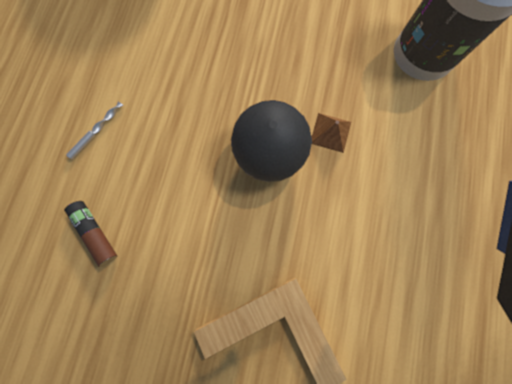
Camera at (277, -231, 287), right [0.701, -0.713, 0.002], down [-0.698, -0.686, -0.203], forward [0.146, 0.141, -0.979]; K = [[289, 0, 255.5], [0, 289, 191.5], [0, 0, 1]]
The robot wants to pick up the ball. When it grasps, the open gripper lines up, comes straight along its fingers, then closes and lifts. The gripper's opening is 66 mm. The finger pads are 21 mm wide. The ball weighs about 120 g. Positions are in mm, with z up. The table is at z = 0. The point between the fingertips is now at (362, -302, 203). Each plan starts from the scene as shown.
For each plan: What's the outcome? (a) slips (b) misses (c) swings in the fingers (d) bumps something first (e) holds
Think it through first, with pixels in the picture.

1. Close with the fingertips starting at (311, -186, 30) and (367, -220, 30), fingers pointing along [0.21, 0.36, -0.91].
Open fingertips: (246, 189) and (315, 171)
Their height above the table: 30 mm
Way in: clear.
The fingers overlap it by 17 mm from their tips.
They meet a corner or a slope.
That's too steep for friction to hold.
Answer: a

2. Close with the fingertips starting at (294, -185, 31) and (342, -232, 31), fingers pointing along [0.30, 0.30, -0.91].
Open fingertips: (233, 201) and (306, 200)
Their height above the table: 31 mm
Way in: clear.
Between the pads: nothing. They close 9 mm to the side of it.
Answer: b
